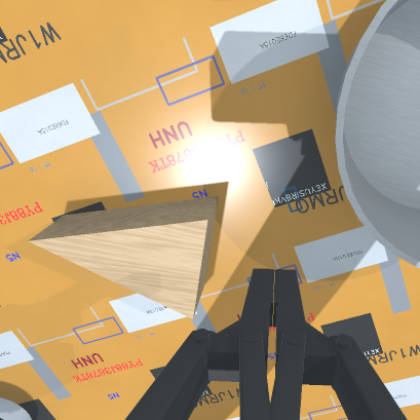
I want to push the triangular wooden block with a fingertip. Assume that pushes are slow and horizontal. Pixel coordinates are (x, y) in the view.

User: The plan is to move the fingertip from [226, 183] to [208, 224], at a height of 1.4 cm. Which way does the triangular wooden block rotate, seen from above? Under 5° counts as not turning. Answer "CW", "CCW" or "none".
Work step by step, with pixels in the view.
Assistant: In the view, it goes mostly down.
The center of mass is at [153, 247]. Projected to the push's height, it's at [156, 243].
The push's line passes right of the center of mass.
Pushing down, right of the center of mass, turns it clockwise.
Answer: CW
